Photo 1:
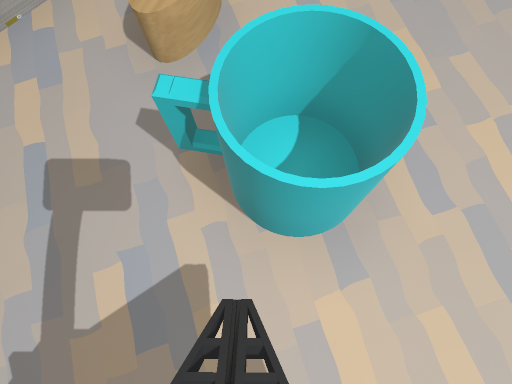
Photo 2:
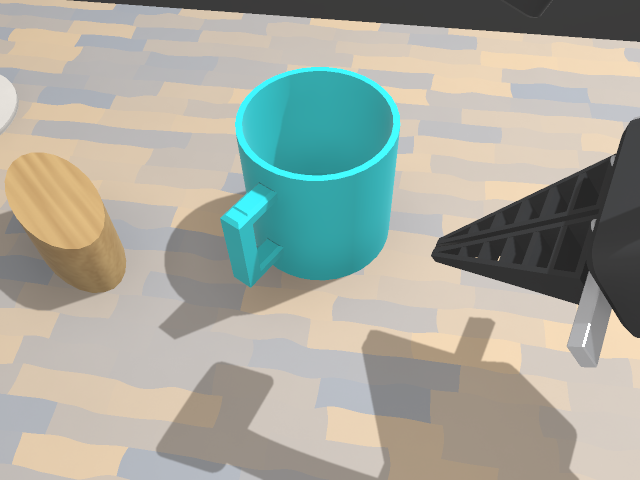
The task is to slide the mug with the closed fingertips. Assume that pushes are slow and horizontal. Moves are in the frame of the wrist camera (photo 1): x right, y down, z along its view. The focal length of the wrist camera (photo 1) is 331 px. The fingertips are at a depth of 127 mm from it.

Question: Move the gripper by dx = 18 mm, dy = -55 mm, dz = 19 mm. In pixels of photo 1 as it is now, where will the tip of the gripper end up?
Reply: (280, 163)

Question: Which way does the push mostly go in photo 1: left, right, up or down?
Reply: up

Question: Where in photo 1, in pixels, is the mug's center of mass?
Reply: (290, 143)

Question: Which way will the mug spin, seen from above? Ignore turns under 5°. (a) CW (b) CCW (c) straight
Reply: c

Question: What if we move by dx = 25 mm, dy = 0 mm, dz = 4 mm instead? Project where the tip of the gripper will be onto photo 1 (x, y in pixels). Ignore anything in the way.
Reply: (300, 299)

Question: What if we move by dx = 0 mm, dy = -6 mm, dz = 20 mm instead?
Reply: (239, 273)
